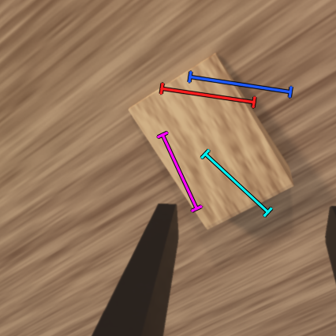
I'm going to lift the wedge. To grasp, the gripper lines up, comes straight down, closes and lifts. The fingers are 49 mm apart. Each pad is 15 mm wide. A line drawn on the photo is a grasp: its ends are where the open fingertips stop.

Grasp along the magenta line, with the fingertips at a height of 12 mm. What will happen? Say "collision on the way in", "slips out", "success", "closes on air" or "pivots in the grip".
collision on the way in
